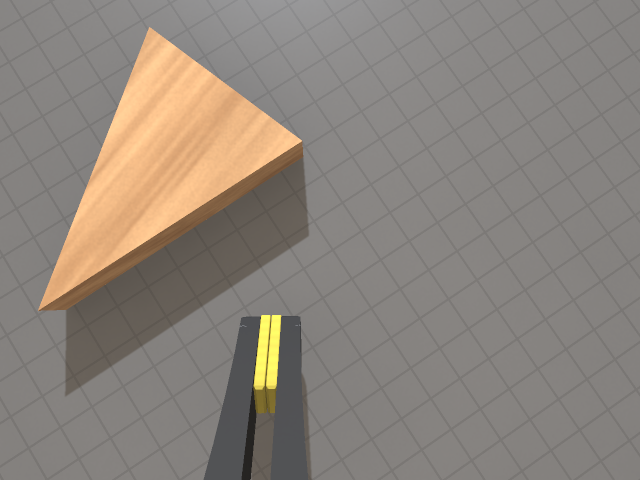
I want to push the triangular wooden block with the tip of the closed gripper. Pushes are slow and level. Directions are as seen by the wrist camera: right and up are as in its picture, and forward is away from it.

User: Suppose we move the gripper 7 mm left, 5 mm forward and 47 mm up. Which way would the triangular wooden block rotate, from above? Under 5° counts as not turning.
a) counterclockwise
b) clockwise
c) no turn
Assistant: a

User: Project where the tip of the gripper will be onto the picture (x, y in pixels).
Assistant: (244, 128)
